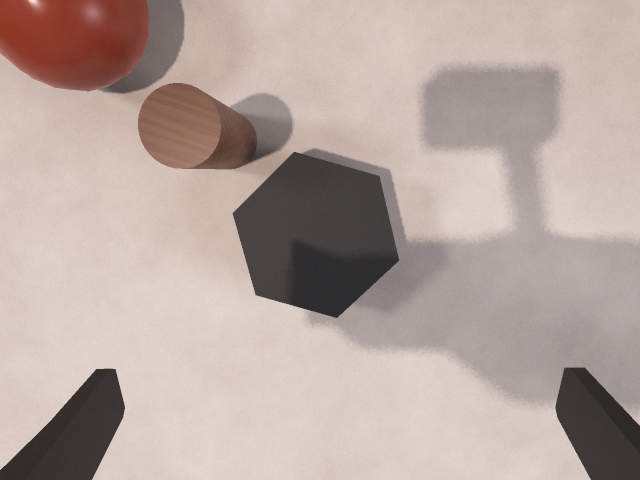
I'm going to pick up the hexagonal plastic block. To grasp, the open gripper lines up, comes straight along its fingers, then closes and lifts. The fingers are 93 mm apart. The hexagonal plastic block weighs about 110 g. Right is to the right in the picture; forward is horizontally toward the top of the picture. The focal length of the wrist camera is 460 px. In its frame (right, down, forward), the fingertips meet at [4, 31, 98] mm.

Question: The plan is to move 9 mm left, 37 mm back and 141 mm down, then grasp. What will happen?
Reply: The fingers miss it, and close on air.

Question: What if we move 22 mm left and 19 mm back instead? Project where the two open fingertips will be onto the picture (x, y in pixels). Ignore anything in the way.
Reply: [26, 465] and [447, 467]

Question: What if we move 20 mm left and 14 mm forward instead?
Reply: [23, 325] and [466, 322]

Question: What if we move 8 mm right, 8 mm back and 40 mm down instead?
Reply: [209, 351] and [519, 350]
